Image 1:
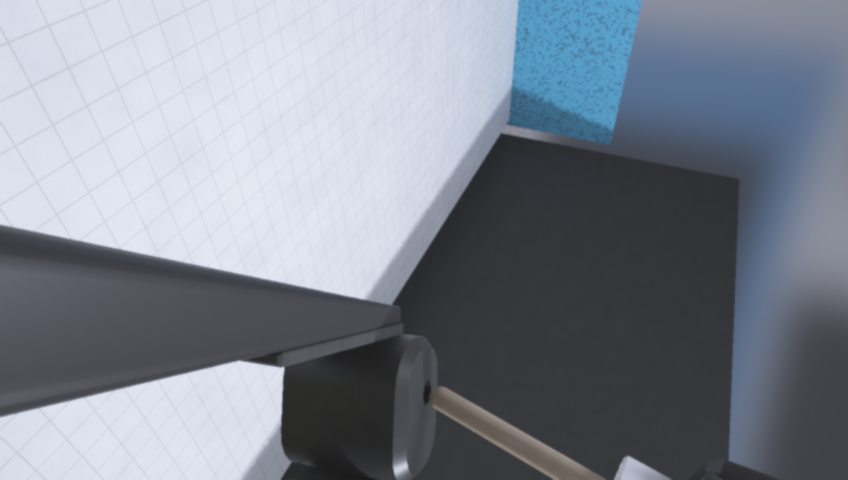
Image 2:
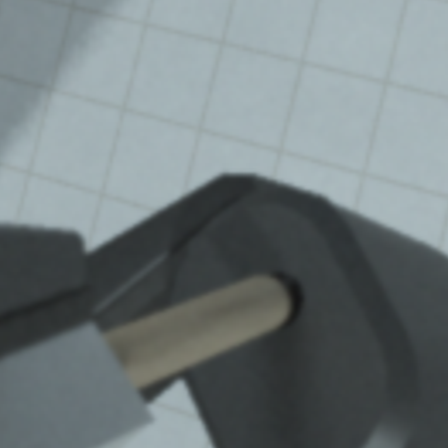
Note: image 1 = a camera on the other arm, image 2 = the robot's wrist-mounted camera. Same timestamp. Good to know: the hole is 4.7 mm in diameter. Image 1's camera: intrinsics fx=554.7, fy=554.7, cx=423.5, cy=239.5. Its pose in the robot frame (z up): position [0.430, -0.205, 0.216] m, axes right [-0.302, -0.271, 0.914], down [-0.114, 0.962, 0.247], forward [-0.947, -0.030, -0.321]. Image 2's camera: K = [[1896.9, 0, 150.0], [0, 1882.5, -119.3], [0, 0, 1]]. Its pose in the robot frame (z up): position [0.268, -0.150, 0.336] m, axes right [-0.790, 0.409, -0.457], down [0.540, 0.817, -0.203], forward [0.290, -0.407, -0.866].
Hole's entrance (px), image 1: (427, 392)
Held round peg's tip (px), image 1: (431, 392)
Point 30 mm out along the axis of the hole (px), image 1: (586, 414)
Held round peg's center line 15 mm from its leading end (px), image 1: (499, 432)
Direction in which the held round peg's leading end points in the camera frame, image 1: [-0.83, -0.37, 0.42]
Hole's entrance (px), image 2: (278, 300)
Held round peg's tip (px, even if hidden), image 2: (273, 298)
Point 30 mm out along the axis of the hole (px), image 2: (60, 224)
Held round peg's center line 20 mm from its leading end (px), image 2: (159, 345)
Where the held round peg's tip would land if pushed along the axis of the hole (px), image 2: (278, 300)
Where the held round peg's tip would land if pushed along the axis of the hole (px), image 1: (427, 392)

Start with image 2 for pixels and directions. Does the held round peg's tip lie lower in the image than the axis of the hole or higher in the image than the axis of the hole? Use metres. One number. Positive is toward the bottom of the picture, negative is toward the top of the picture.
0.000

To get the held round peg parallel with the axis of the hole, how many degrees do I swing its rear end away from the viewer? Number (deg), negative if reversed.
+12

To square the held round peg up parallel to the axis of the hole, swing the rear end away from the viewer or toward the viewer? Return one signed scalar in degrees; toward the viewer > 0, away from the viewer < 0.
-12

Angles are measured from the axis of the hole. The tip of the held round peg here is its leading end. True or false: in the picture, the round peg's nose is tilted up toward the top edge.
True

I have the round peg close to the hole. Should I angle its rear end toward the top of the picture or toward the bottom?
Top
